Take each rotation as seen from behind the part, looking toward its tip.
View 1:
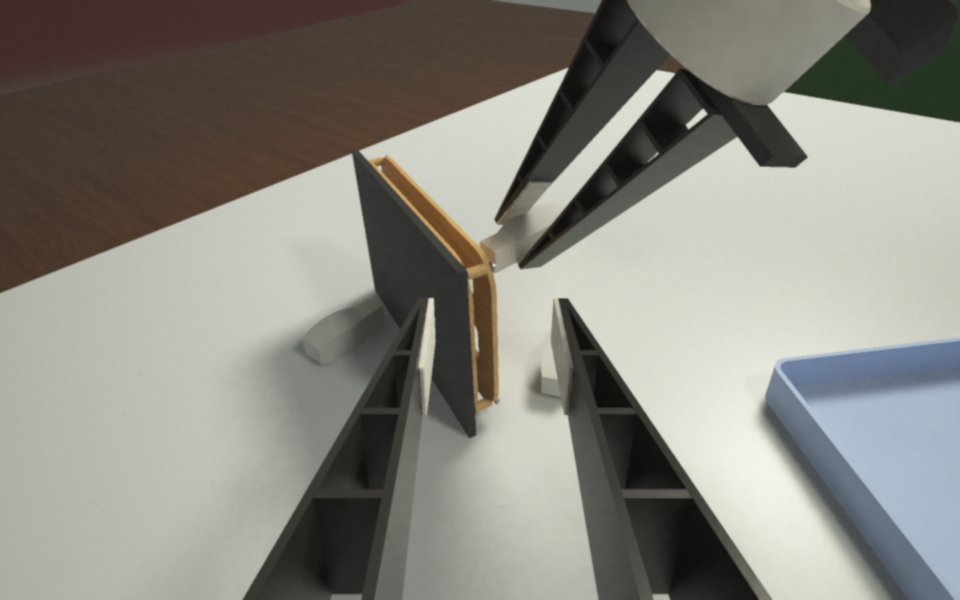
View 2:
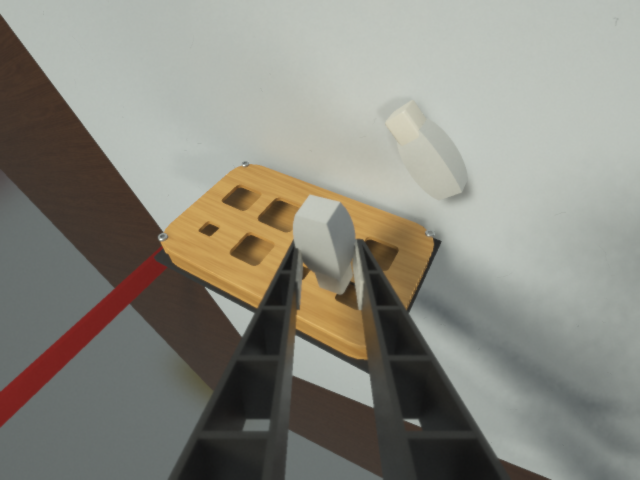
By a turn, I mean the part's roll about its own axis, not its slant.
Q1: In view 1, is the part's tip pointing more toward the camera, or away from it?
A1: toward
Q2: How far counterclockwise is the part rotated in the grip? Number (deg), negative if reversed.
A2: -28
